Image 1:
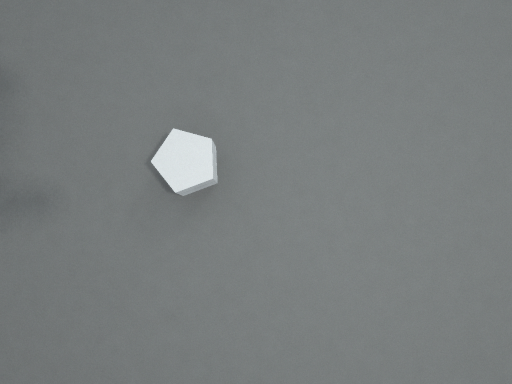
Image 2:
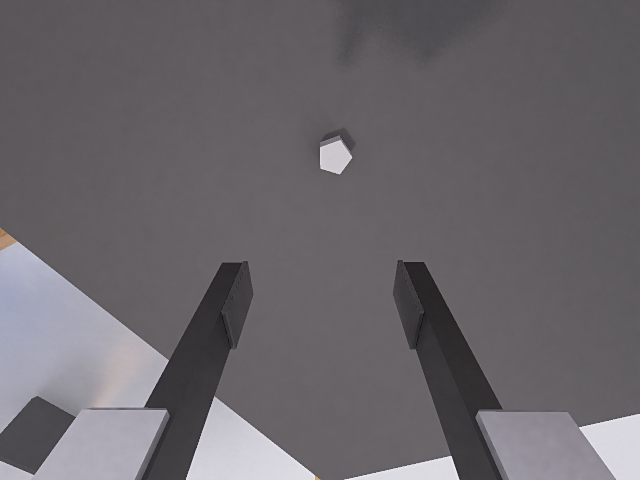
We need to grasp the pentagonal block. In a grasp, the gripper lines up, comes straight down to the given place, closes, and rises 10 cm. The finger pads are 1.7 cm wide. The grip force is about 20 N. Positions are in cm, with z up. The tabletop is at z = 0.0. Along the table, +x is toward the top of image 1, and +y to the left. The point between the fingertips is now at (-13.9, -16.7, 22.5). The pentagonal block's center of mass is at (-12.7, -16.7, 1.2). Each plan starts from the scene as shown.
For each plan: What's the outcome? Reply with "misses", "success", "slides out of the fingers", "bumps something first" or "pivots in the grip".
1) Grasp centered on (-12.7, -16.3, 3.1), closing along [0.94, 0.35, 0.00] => misses
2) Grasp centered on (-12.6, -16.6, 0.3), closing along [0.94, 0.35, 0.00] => success
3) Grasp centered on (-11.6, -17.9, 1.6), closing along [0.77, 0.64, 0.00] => slides out of the fingers
